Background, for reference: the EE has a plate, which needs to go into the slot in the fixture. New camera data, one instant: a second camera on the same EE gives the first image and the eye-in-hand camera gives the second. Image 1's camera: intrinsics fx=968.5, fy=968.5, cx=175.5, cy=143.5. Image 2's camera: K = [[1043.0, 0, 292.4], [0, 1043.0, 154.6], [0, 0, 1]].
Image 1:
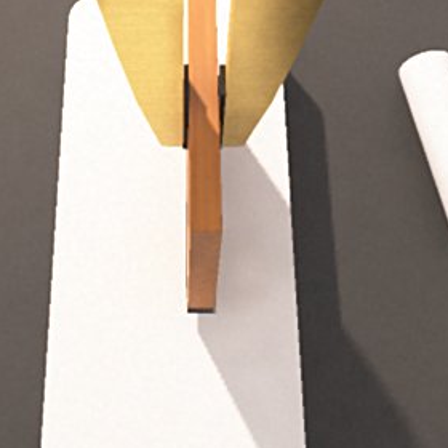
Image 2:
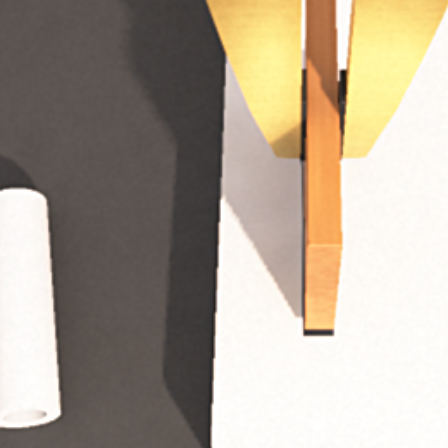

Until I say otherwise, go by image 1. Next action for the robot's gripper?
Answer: It's lined up and straight, so push it straight in.
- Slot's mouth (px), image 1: (200, 193)
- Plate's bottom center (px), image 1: (199, 188)
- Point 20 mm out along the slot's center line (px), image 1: (202, 152)
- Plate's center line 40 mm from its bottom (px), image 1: (203, 95)
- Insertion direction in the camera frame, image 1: [0.00, 0.48, 0.88]
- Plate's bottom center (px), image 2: (318, 200)
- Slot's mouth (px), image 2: (316, 207)
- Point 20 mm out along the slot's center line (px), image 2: (318, 162)
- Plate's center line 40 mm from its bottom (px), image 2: (322, 100)
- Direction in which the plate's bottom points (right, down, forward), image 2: [0.00, 0.49, 0.87]
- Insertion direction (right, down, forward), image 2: [0.00, 0.49, 0.87]
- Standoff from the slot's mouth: 2.9 mm
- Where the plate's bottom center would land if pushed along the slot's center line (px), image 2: (317, 206)
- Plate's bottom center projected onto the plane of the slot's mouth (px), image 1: (199, 193)
